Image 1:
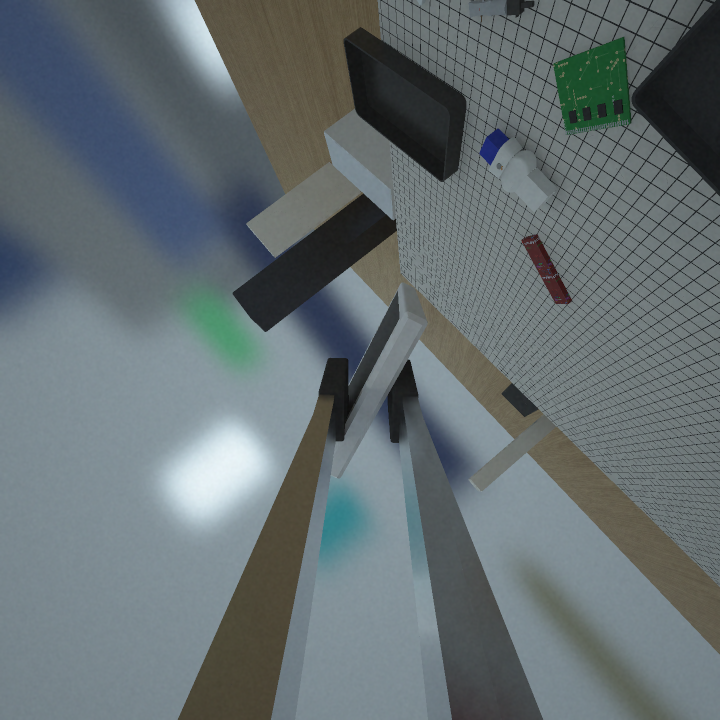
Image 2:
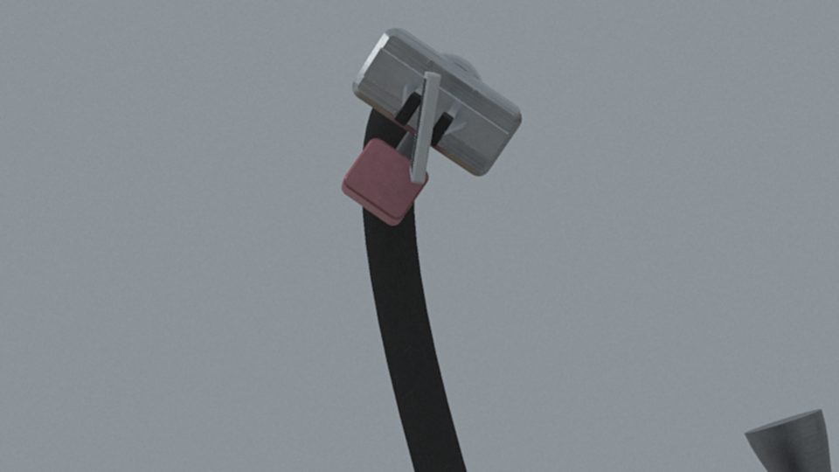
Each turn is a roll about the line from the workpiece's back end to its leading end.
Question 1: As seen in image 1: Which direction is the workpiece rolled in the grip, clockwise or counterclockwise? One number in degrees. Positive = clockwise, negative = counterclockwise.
25
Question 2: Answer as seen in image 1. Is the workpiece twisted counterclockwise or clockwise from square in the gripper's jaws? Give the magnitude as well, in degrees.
Clockwise, 25°
